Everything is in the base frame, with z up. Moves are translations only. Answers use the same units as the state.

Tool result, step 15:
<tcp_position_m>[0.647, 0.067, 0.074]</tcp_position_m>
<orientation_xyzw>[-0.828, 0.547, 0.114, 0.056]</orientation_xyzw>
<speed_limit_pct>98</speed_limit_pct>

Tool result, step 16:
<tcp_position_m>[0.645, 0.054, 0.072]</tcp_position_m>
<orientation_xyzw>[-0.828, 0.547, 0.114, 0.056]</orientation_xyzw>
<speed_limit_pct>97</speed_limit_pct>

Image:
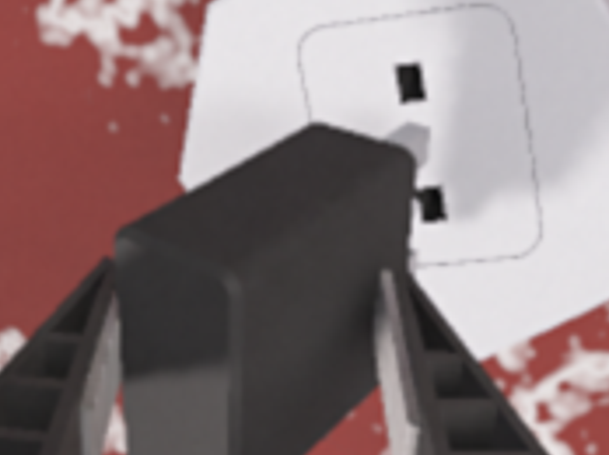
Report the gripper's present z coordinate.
0.072 m
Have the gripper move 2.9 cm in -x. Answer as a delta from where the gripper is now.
[-0.029, 0.000, 0.000]
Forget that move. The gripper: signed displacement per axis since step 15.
[-0.002, -0.013, -0.002]
